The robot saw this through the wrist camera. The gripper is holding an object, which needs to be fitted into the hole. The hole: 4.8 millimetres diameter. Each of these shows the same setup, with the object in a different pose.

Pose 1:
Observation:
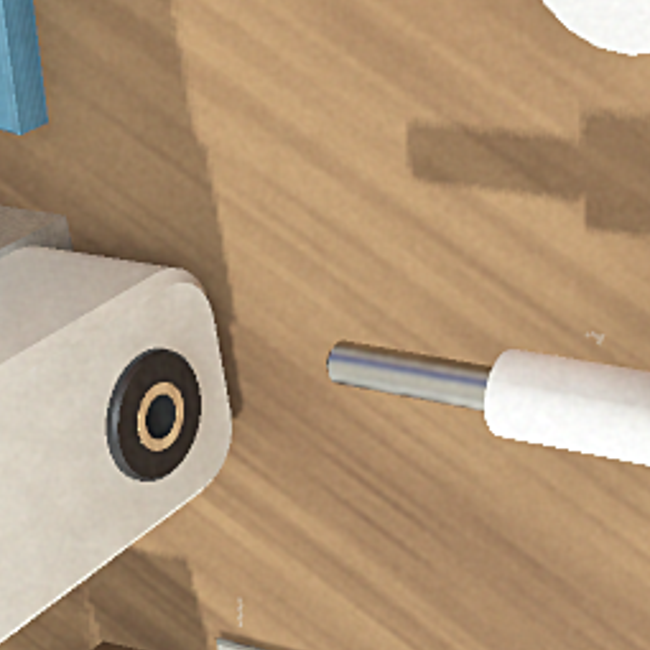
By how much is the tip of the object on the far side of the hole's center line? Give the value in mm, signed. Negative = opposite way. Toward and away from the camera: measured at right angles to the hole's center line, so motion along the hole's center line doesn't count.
-6.3
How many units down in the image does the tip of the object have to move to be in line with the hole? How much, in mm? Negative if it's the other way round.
8.4
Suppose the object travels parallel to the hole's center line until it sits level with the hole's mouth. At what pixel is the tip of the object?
[135, 324]
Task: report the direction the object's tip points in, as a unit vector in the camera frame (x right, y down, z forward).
[-0.87, -0.18, 0.46]

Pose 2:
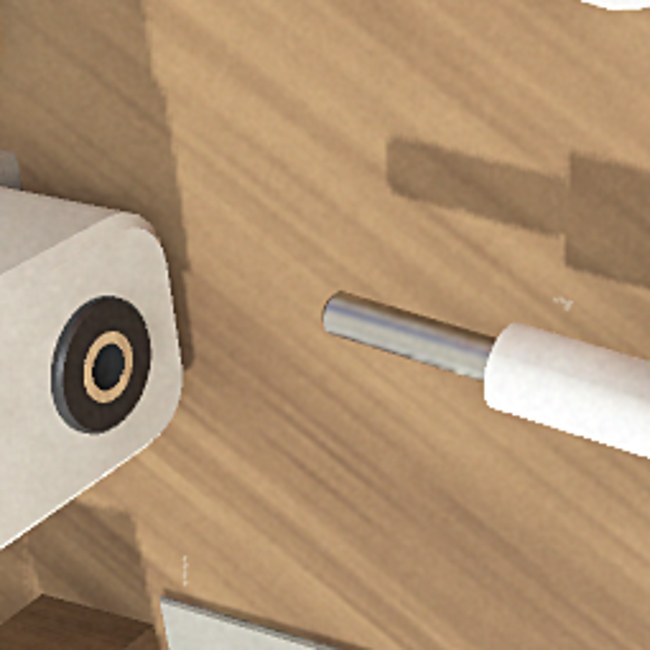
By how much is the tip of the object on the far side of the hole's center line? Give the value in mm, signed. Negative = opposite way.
-2.0
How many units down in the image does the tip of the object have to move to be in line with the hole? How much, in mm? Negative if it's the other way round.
9.9
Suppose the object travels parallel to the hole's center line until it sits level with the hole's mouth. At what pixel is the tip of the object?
[117, 263]
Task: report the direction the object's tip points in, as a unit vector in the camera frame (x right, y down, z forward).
[-0.87, -0.30, 0.39]

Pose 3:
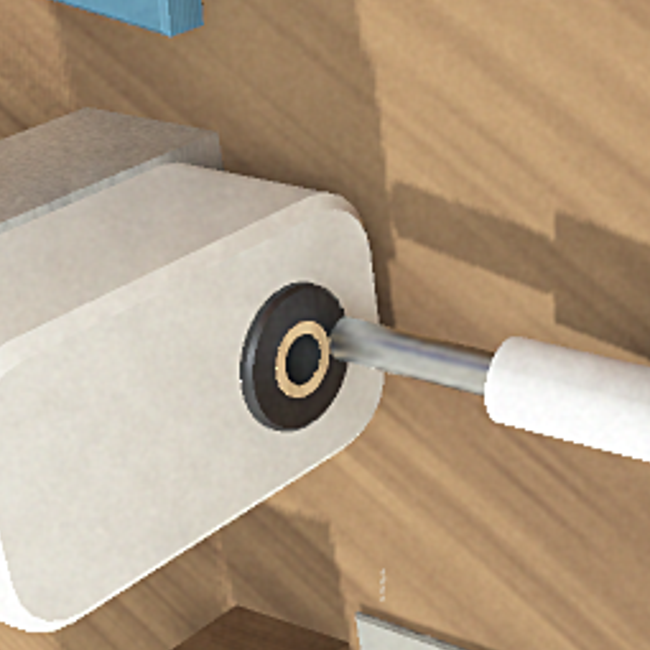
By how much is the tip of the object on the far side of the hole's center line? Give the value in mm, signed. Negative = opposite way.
3.6
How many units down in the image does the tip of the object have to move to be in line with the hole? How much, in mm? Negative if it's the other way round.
2.8
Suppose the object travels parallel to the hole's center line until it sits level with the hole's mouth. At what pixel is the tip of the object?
[335, 336]
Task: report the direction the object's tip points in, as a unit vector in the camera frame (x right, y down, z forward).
[-0.86, -0.24, 0.45]

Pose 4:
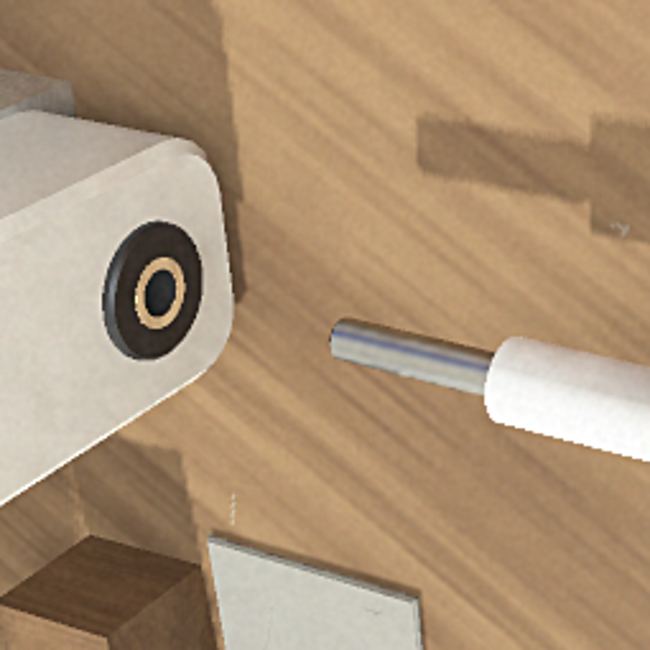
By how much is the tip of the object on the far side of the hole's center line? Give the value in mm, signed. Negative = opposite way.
0.0
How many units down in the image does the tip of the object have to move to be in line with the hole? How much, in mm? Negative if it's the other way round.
0.0
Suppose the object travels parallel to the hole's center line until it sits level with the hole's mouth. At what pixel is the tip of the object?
[160, 293]
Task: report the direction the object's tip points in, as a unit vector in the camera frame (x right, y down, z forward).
[-0.86, -0.24, 0.45]

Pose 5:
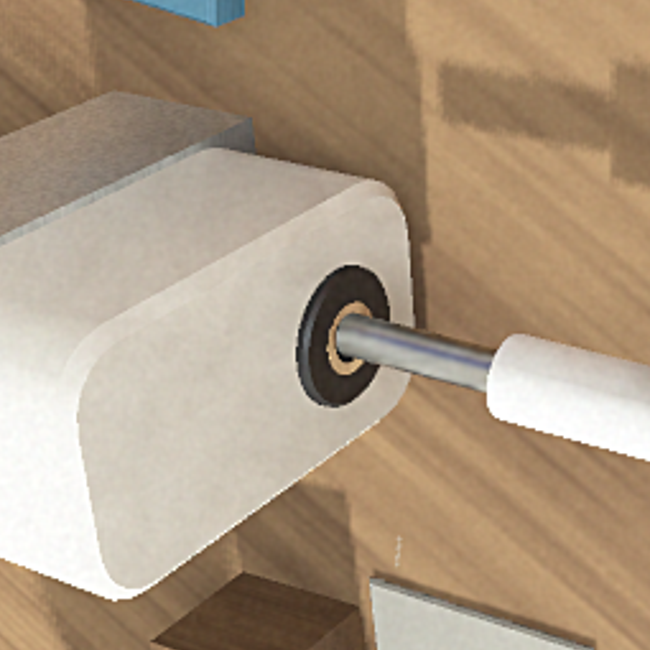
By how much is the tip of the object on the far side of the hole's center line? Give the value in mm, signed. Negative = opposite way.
-4.3
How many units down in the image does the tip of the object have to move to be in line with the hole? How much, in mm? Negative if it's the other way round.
0.4
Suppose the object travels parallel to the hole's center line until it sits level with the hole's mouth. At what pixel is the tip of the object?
[326, 327]
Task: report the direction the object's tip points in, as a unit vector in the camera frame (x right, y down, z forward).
[-0.85, -0.25, 0.47]
